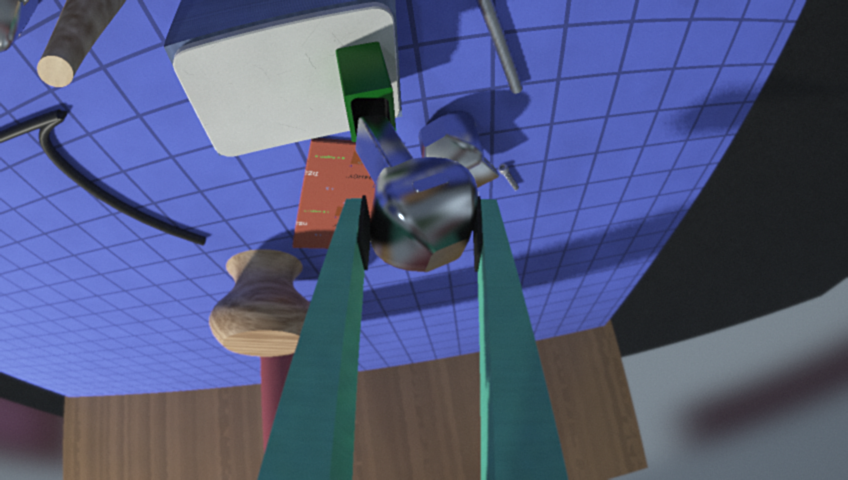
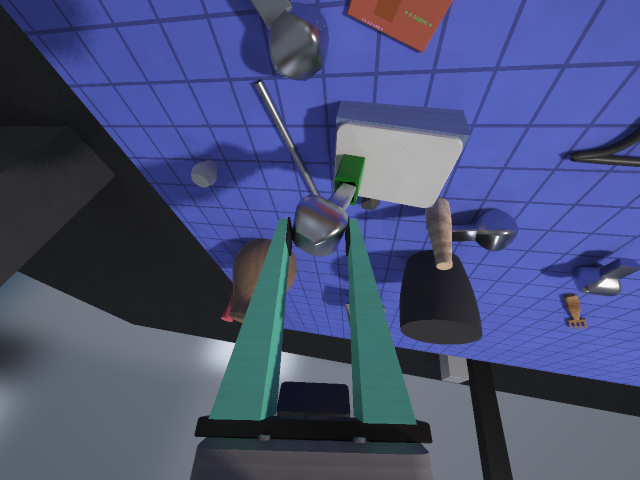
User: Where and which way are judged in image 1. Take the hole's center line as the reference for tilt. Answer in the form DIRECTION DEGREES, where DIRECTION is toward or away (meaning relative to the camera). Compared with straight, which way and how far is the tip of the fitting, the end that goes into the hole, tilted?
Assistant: toward 5
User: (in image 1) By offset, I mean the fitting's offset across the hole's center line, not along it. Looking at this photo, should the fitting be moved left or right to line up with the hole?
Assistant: It should be moved right.
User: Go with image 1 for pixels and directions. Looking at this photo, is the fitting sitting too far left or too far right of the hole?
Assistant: It's sitting too far left.
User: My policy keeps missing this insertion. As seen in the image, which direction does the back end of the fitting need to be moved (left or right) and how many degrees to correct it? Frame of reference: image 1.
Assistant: Left, 15 degrees
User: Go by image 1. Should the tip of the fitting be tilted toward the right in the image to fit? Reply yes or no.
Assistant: yes
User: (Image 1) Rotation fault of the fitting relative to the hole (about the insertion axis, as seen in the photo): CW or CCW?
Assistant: CW
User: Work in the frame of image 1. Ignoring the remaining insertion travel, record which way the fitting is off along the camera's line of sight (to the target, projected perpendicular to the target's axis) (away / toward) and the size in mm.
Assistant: Away, 3.0 mm
